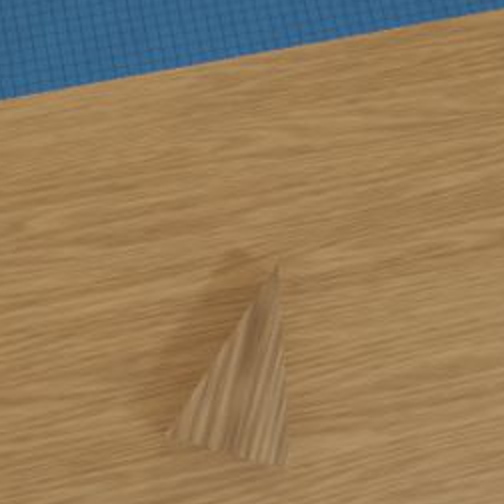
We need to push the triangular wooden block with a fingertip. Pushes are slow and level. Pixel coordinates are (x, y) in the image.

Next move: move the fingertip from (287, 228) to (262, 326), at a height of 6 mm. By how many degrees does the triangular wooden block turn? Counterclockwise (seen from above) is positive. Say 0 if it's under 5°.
0
